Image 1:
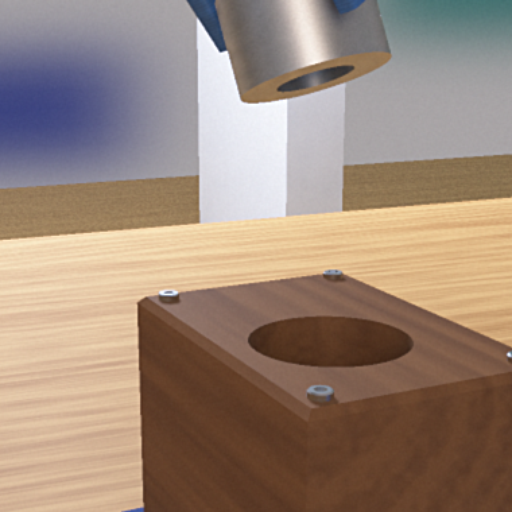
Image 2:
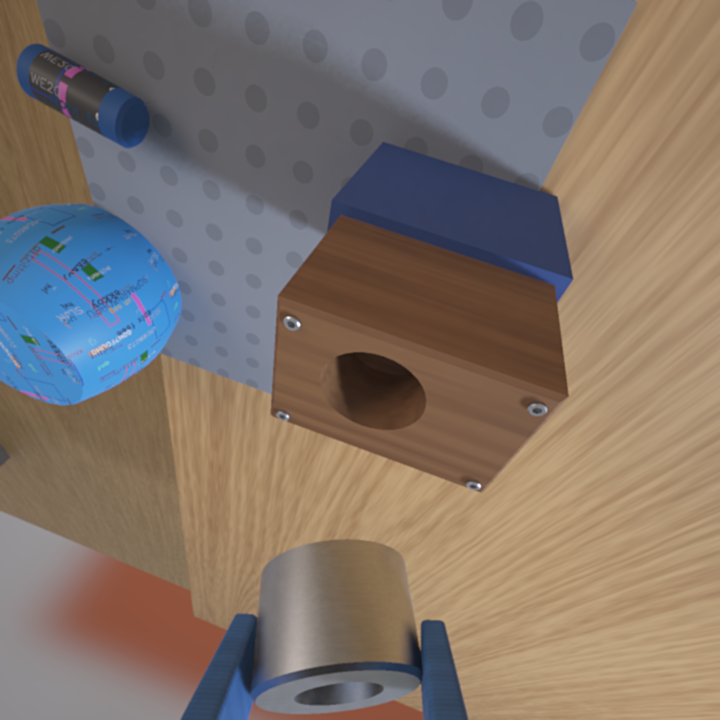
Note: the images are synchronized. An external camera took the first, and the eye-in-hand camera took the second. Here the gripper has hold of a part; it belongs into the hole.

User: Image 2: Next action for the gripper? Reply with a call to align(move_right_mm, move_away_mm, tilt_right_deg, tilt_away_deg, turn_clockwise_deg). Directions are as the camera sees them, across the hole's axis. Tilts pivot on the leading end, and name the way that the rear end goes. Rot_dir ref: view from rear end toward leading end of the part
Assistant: align(-5.4, 1.3, -21, 7, 0)
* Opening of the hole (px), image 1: (330, 339)
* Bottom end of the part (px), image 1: (315, 78)
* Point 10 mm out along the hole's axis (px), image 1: (331, 290)
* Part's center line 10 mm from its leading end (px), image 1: (301, 26)
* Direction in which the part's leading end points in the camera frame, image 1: [0.26, 0.97, 0.02]
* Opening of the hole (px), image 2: (371, 394)
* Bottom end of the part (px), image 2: (334, 573)
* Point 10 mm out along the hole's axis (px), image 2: (362, 419)
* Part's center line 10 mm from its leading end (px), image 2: (336, 631)
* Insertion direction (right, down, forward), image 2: [0.27, -0.65, 0.71]
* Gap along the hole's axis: 49.7 mm
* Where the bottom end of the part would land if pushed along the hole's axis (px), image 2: (389, 397)
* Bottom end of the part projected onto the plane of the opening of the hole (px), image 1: (310, 333)
